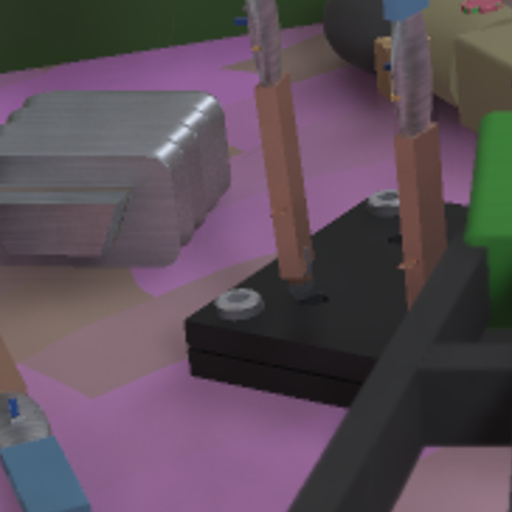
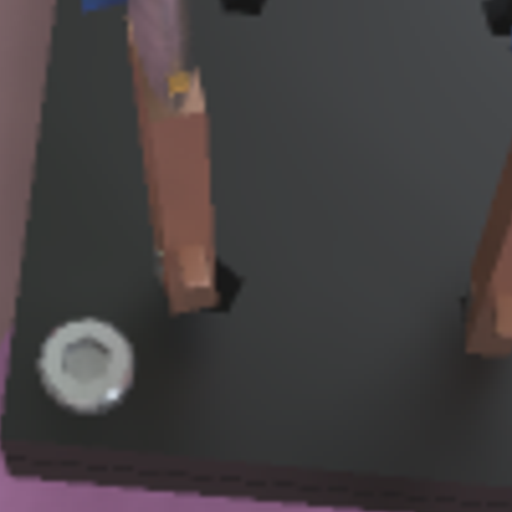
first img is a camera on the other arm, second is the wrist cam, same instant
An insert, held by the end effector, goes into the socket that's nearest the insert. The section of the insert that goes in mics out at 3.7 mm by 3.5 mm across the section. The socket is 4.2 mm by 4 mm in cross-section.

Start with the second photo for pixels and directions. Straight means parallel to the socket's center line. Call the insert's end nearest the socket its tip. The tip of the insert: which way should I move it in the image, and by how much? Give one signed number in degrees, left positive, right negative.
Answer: 2°

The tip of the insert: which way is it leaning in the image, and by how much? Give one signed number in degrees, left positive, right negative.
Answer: -2°

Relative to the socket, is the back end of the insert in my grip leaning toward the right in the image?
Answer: No

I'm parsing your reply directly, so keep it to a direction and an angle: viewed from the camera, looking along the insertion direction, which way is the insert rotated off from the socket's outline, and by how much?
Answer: counterclockwise 18°

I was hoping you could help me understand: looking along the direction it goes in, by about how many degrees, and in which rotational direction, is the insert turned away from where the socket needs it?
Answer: 18° counterclockwise

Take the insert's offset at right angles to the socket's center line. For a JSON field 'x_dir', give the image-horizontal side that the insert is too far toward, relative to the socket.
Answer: left
